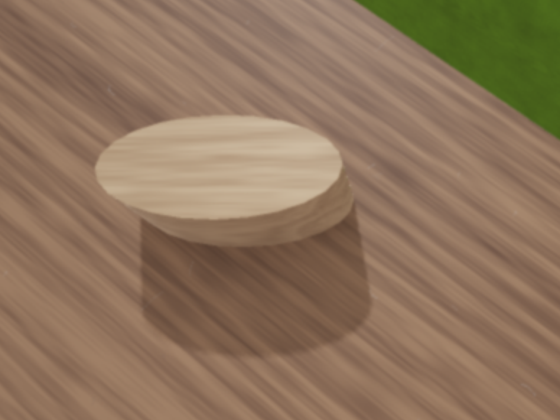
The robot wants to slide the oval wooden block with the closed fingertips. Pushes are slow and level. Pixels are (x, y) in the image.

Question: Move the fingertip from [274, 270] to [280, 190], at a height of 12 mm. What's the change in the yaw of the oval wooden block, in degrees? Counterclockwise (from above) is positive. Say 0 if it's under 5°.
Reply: 24
